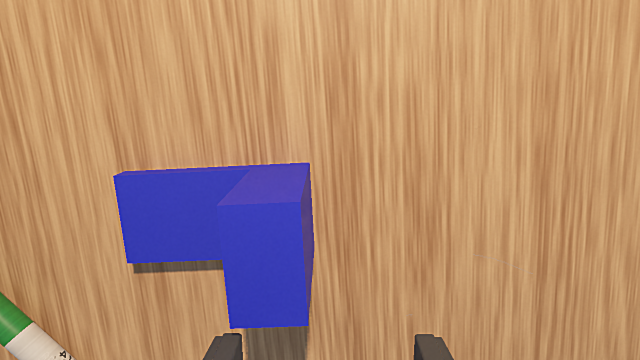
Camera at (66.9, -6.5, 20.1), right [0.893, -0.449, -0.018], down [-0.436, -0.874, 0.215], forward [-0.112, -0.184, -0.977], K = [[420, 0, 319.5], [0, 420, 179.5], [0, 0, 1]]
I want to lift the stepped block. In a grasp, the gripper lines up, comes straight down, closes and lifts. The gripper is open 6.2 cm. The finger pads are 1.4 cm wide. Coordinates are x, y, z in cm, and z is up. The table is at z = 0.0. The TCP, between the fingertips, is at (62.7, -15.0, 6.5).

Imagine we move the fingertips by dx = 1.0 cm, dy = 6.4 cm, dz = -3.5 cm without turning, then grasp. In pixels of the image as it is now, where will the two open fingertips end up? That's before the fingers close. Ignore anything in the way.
(206, 168) and (355, 168)

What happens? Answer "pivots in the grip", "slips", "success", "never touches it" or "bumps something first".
success

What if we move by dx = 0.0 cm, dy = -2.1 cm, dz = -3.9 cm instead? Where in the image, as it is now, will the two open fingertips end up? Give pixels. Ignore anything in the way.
(281, 337) and (415, 337)
